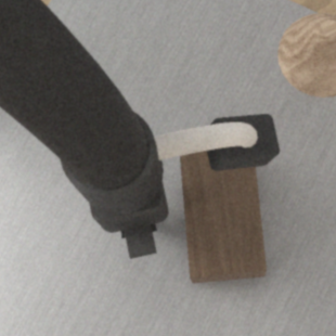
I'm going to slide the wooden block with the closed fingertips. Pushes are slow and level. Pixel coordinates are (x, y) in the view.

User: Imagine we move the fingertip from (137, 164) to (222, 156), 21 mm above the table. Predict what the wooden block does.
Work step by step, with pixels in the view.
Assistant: In the view, it goes mostly right.
The center of mass is at (222, 215).
The push's line passes above the center of mass.
Pushing right, above the center of mass, turns it clockwise.
Answer: It slides, and turns clockwise by about 30° (seen from above).
